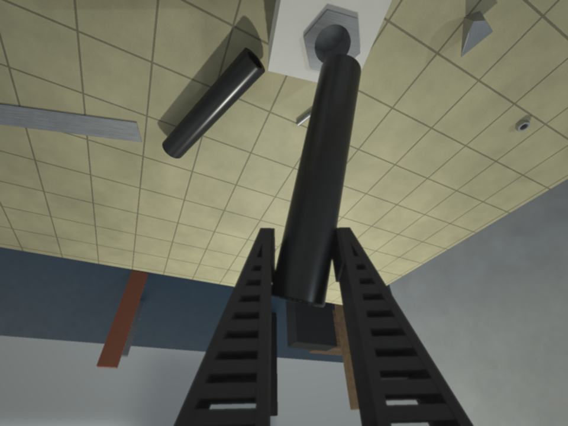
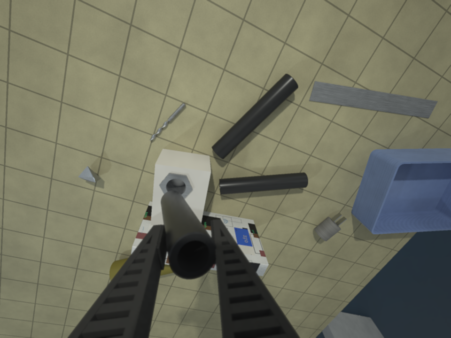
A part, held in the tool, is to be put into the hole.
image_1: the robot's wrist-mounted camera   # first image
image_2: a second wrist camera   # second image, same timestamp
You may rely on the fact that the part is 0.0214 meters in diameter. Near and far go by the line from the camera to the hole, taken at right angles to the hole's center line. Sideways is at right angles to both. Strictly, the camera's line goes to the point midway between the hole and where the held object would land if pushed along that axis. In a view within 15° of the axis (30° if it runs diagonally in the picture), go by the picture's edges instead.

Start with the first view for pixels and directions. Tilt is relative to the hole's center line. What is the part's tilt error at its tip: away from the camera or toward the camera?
The tip is off by 11° toward the camera.

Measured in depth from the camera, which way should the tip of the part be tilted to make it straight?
Away from the camera

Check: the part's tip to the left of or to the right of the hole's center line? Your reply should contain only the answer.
left

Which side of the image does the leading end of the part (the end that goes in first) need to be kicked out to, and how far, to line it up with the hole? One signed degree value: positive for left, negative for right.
22°

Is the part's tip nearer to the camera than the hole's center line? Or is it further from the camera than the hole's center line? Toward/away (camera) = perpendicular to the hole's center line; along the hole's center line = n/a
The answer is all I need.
further

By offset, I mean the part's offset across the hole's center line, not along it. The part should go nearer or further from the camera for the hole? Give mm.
Nearer, 2.1 mm.
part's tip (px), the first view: (340, 72)
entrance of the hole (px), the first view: (332, 45)
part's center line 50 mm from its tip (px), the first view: (325, 151)
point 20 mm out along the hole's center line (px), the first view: (337, 58)
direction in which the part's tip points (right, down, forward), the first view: [0.21, -0.92, 0.33]
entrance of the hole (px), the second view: (176, 187)
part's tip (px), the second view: (172, 201)
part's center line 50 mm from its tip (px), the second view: (177, 215)
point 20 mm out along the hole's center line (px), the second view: (173, 197)
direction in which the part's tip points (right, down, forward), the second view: [-0.32, -0.06, 0.95]
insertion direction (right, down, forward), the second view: [-0.10, -0.42, 0.90]
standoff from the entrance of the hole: 31.8 mm
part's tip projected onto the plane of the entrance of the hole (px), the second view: (175, 185)
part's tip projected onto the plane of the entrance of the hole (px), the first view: (331, 50)

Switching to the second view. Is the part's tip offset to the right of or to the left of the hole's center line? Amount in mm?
left, 0.7 mm
